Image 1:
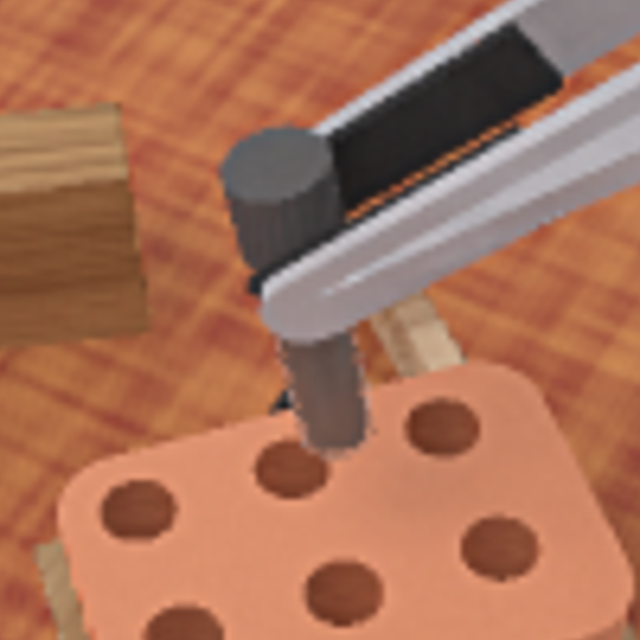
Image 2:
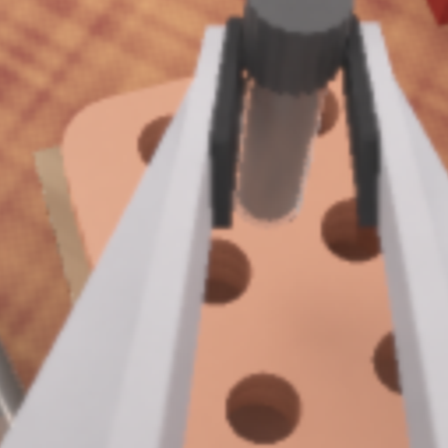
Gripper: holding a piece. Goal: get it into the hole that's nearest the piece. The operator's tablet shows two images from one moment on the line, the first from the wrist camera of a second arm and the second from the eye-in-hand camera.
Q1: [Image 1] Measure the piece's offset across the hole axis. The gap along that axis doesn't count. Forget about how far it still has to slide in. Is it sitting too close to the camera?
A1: No
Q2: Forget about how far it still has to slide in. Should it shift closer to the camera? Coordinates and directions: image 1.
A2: Yes
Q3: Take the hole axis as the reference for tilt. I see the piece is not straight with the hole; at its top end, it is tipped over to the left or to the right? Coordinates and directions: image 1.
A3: It is tipped to the left.
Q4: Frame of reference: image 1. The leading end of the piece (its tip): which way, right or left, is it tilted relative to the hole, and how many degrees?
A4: Right, 8°
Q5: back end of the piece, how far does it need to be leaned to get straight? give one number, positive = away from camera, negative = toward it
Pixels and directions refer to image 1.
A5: -2°
